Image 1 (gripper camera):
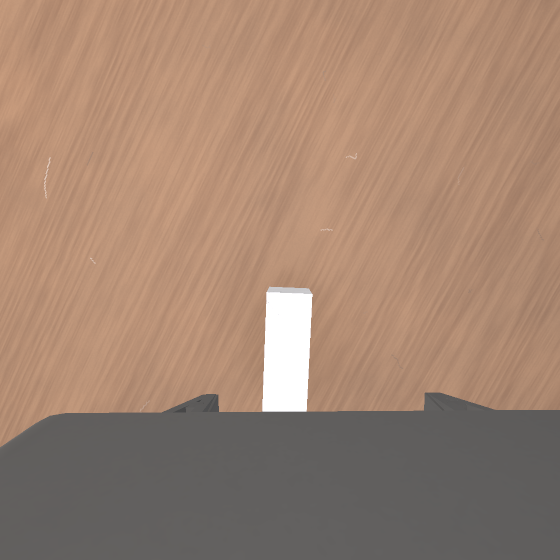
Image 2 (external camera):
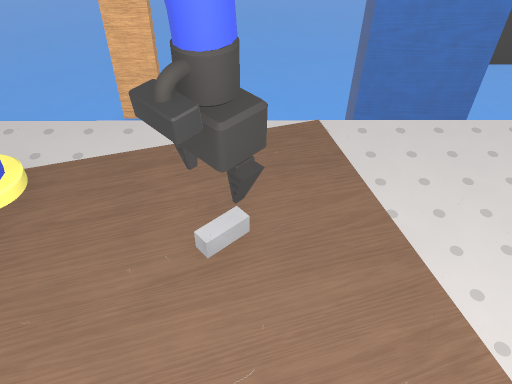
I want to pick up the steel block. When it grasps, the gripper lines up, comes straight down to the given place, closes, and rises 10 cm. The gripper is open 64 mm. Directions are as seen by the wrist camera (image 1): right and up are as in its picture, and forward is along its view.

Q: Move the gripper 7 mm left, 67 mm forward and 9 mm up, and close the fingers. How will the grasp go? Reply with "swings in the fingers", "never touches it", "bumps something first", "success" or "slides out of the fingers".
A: success

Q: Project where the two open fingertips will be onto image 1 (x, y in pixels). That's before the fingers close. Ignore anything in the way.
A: [230, 341] and [352, 339]

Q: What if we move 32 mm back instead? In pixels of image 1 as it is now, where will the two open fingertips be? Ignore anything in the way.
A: [190, 470] and [492, 469]

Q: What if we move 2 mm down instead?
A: [218, 415] and [423, 414]

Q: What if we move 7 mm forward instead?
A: [223, 400] and [413, 398]

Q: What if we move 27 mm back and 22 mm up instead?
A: [196, 364] and [478, 361]

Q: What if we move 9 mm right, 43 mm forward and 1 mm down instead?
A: [256, 373] and [400, 371]

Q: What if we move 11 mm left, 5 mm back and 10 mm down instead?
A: [180, 449] and [395, 448]

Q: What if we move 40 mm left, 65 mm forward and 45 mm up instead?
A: [167, 273] and [290, 271]
